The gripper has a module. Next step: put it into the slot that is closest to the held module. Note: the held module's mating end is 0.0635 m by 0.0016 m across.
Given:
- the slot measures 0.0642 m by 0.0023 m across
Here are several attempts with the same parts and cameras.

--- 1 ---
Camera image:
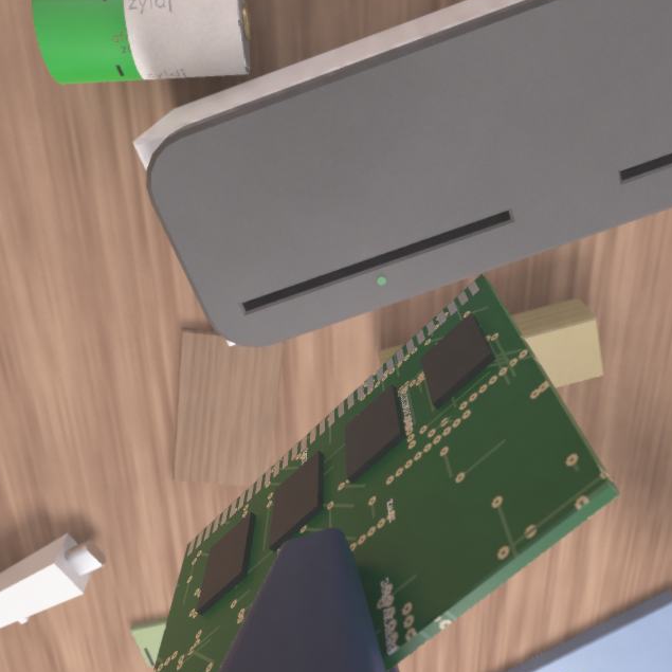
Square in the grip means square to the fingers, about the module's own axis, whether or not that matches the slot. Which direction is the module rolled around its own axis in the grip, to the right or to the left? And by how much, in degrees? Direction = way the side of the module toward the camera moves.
26° left
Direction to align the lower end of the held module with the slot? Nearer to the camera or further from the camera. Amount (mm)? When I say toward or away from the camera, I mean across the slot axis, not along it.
1.7 mm nearer
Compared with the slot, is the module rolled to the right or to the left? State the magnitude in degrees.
26° left

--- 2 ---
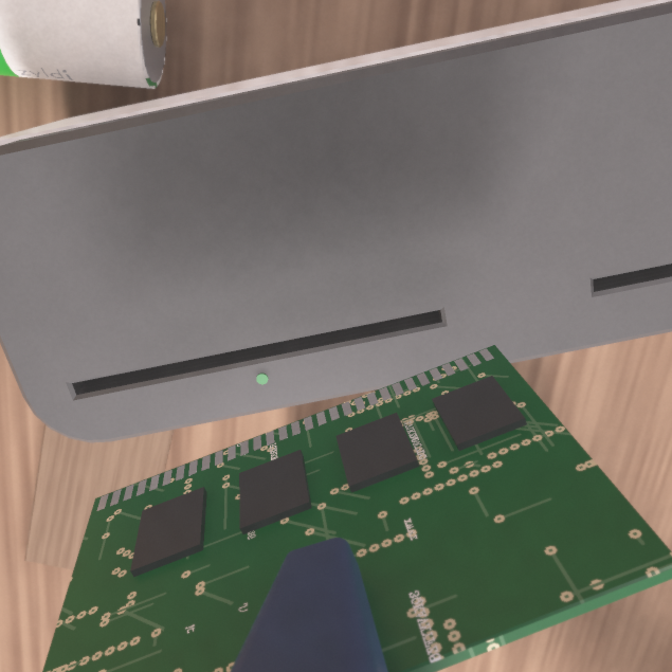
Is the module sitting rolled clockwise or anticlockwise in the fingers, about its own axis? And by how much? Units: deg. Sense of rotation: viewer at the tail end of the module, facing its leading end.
0°
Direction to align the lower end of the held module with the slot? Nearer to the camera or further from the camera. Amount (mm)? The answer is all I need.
2.4 mm nearer
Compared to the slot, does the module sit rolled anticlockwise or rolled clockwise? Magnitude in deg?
8° anticlockwise

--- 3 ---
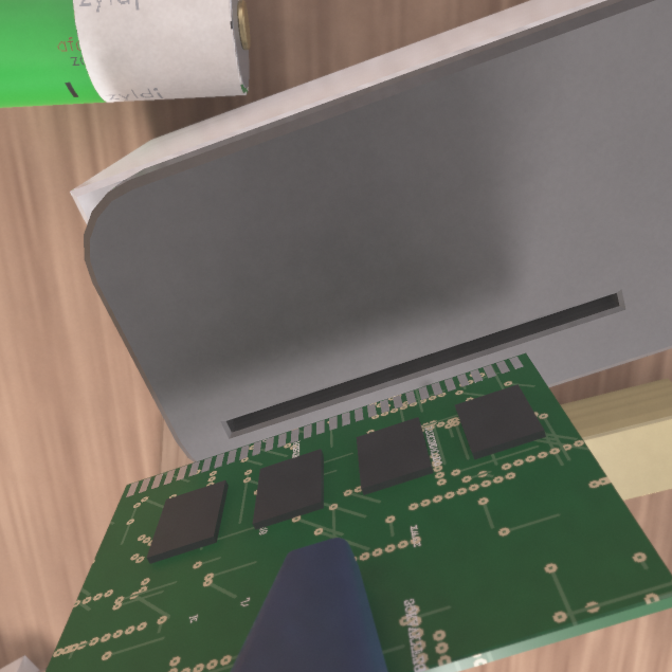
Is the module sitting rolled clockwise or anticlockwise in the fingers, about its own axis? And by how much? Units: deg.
0°
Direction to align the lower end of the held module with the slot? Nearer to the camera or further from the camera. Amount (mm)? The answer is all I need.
4.3 mm nearer
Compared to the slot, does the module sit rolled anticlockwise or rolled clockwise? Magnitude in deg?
0°

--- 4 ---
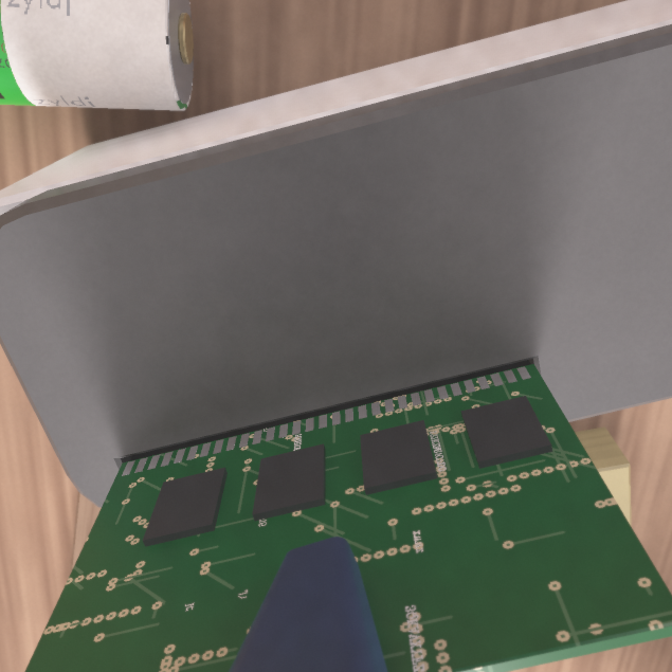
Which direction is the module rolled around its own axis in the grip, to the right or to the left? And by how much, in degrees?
5° right
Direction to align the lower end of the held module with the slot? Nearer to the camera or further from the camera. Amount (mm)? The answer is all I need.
0.0 mm
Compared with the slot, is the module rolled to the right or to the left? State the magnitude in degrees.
0°

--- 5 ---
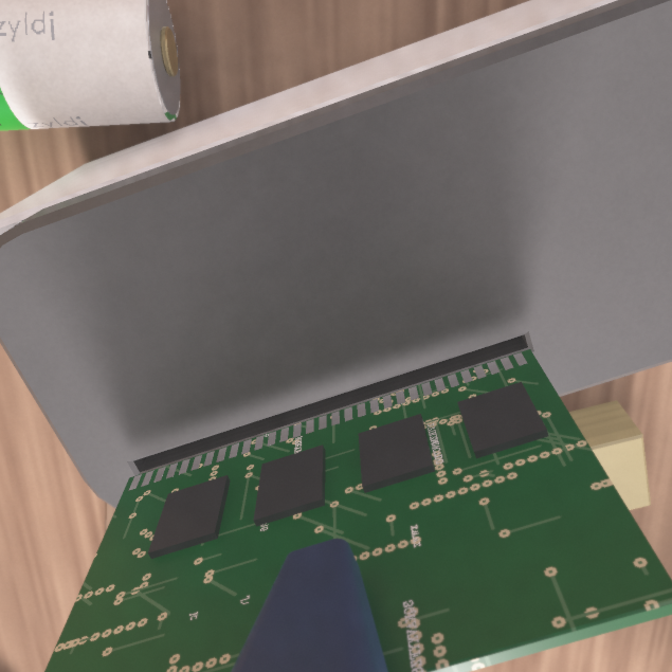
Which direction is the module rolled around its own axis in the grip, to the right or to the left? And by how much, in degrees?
0°
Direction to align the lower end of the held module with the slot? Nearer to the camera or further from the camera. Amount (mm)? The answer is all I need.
0.0 mm
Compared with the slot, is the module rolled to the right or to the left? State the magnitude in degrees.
0°

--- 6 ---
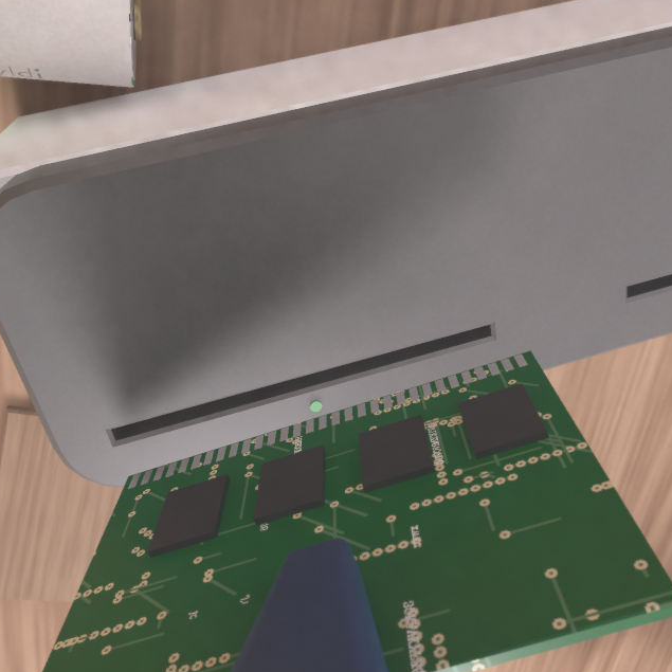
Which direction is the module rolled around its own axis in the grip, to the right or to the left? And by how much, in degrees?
1° right
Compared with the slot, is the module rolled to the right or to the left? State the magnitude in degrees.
8° left

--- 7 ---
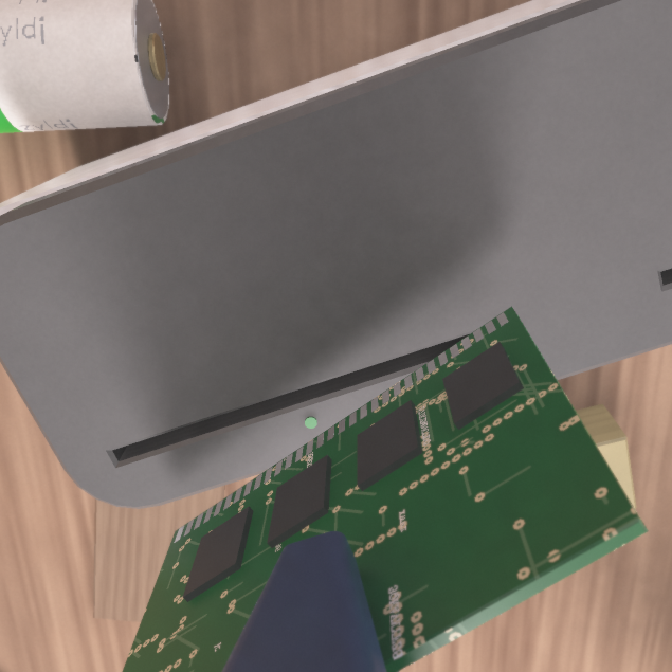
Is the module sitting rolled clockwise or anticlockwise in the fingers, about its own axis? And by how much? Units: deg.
18° anticlockwise
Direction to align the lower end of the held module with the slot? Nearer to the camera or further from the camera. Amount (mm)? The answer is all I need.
1.9 mm nearer
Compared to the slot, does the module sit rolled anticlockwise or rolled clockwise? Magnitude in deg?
18° anticlockwise

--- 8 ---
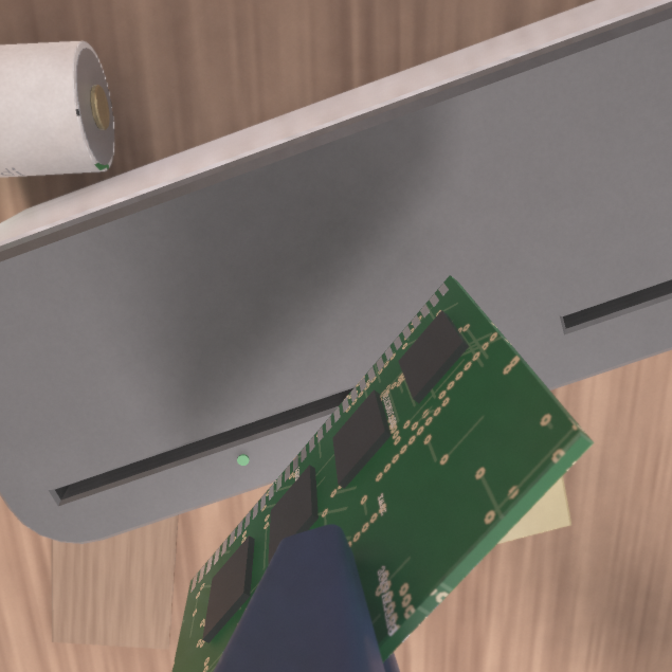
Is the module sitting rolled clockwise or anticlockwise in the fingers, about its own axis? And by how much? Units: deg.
32° anticlockwise
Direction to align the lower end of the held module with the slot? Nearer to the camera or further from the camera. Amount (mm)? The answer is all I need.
7.3 mm further
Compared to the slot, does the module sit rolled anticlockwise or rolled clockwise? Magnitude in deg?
32° anticlockwise
